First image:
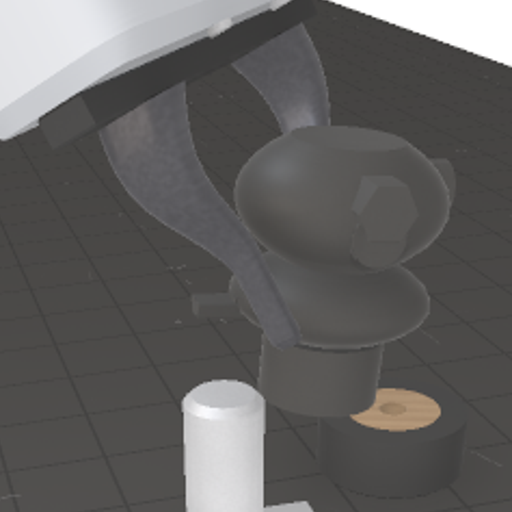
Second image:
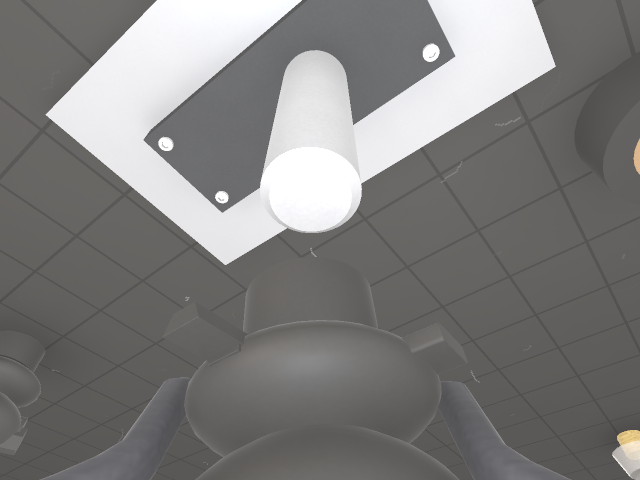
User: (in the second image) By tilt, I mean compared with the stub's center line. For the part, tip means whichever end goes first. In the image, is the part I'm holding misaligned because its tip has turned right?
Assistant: No

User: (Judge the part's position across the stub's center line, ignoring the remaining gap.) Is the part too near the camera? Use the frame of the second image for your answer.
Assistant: No

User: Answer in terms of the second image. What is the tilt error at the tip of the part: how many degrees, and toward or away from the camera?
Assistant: 4° toward the camera
